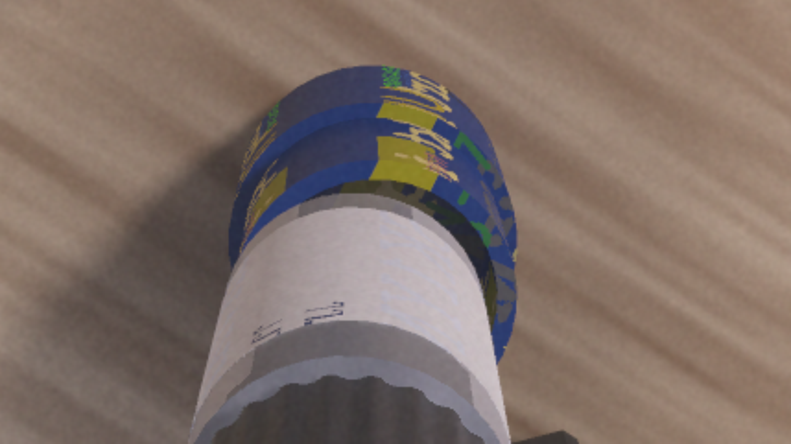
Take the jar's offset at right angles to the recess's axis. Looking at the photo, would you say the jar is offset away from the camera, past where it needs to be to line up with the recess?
No
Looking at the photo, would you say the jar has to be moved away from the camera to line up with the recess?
Yes
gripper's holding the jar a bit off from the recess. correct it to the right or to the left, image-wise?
to the right
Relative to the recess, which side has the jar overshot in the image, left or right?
Left
